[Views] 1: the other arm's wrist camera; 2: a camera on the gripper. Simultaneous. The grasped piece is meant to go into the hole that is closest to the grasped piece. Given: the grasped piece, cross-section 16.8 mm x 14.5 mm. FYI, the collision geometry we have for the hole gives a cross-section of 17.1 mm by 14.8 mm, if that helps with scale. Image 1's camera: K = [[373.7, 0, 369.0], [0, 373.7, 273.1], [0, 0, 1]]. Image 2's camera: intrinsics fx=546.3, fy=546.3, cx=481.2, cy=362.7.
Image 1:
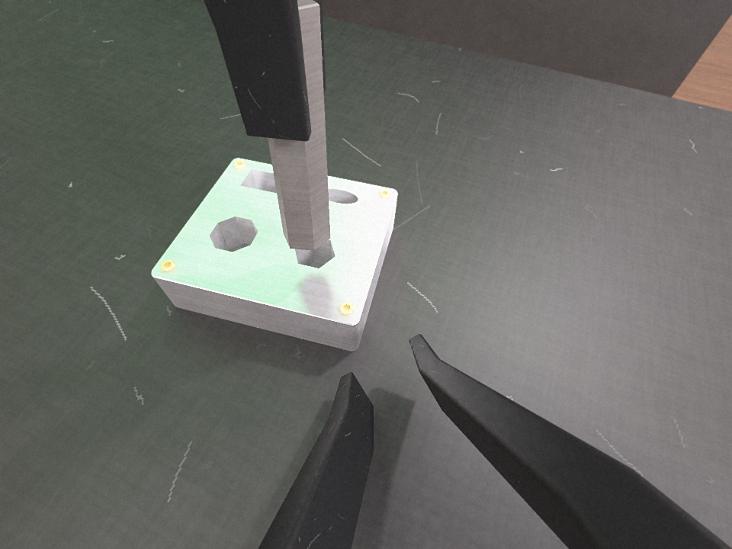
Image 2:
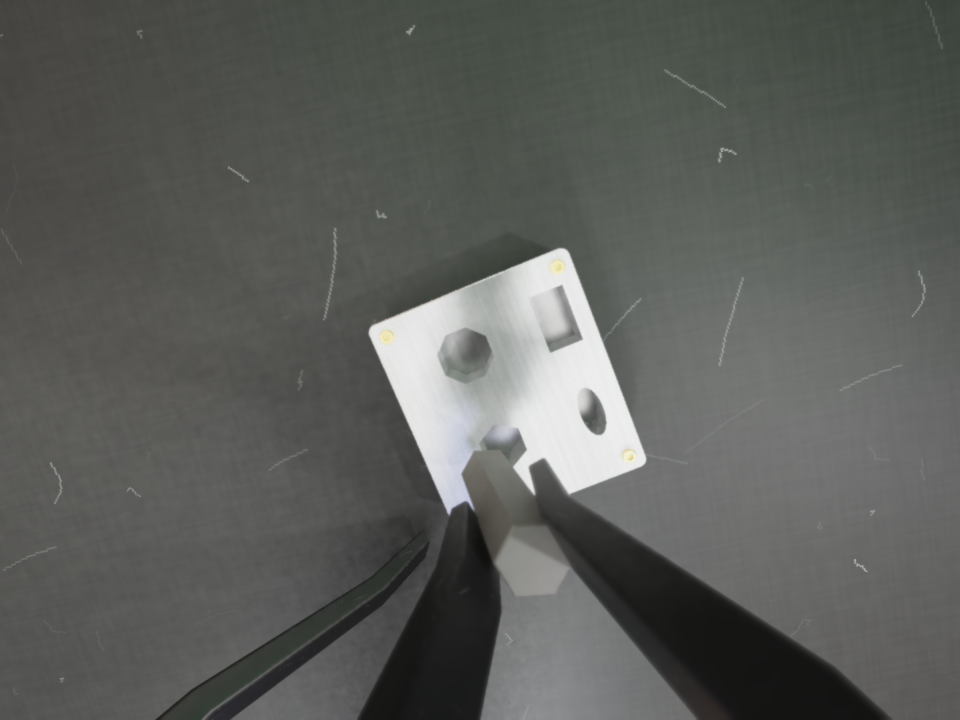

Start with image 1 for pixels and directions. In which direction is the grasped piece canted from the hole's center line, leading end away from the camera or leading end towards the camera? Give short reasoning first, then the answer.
Leading end at x=306, y=236
30 mm back along its center line: x=298, y=157
If it were straight, that would be at x=296, y=167
The difference has a component of 10.7 px away from the camera
At about 2.22 px/mm, that's 10.7 / 2.22 = 4.8 mm
Its back end leans asin(4.8 / 30) = 9° that way, so its leading end points towards the camera
Final answer: towards

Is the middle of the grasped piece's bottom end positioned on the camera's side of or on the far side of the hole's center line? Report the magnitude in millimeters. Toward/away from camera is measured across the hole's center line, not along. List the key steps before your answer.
Image 1: leading end at x=306, y=236, hole at x=314, y=251
Image 2: leading end at x=486, y=472, hole at x=503, y=446
Let g be the gap along the axis, d the offset away from image 1's camera, and s the offset to the right in image 1
s ≈ -2.1 mm
In image 1 it looks 5.5 mm out along the axis: 0.63 g + 0.78 d + 0.01 s = 5.5
In image 2 it looks 7.4 mm out along the axis: 0.3 g - 0.61 d + 0.73 s = 7.4
Solving: g = 16.7 mm, d = -6.4 mm
Final answer: camera's side, 6.4 mm

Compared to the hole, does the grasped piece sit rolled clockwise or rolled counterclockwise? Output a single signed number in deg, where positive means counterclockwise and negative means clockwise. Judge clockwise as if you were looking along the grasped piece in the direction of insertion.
8
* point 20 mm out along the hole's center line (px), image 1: x=310, y=216
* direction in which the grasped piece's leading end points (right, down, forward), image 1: [-0.04, 0.70, 0.71]
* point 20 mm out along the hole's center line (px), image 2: x=505, y=466
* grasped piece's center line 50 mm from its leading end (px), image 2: x=517, y=528
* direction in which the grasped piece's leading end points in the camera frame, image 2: [-0.13, -0.06, 0.99]
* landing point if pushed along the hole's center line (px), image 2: x=486, y=455
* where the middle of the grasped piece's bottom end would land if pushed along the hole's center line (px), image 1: x=311, y=265
